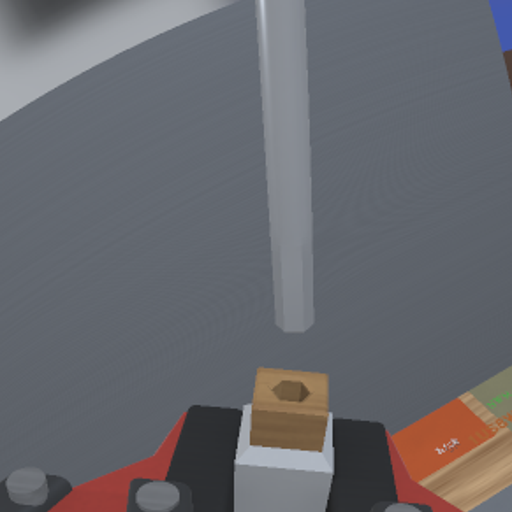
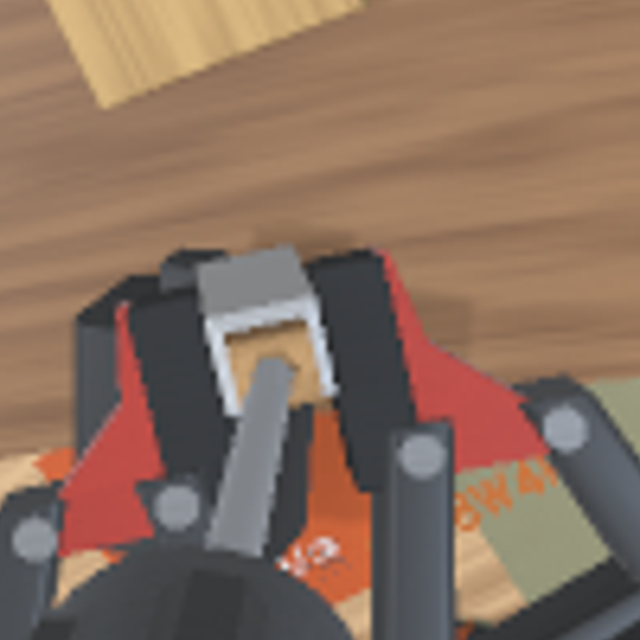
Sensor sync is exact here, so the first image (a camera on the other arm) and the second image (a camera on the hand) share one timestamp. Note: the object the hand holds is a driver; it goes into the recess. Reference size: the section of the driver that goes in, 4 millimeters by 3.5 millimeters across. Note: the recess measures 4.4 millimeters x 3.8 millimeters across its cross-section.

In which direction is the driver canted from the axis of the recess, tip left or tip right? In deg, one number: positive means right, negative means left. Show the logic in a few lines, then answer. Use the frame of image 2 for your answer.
Tip at (273, 375)
50 mm back along its center line: (234, 549)
If it were straight, that would be at (316, 536)
The difference has a component of 81.1 px left
At about 14.07 px/mm, that's 81.1 / 14.07 = 5.8 mm
Its back end leans asin(5.8 / 50) = 7° that way, so its tip points right
Answer: 7
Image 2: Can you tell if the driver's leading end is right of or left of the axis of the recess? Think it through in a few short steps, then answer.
Tip at (273, 375), recess at (275, 373)
Gap along the axis ≈ 7.2 mm
Pushed straight in, it lands at (268, 358)
Its miss has a component of 7.7 px left
Scale that way ≈ 10.32 px/mm
Offset = 7.7 / 10.32 = 0.7 mm
Answer: Left
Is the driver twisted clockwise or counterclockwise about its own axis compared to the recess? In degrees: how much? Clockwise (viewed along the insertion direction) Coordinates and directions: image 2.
0 deg
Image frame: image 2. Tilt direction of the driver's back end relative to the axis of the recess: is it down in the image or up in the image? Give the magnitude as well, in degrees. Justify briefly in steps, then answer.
Tip at (273, 375)
50 mm back along its center line: (234, 549)
If it were straight, that would be at (316, 536)
The difference has a component of 16.0 px down in the image
At about 13.2 px/mm, that's 16.0 / 13.2 = 1.2 mm
Its back end leans asin(1.2 / 50) = 1° that way, so its tip points up in the image
Answer: Down, 1 deg
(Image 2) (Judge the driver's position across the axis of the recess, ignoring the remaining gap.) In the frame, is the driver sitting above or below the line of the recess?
Above
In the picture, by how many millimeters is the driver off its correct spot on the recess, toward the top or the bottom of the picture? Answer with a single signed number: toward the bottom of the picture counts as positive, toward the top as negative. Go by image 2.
-1.5 mm
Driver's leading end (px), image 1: (294, 325)
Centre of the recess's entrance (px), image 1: (291, 388)
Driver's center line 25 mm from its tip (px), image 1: (284, 85)
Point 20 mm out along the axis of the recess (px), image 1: (310, 218)
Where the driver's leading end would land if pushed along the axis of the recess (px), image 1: (289, 379)
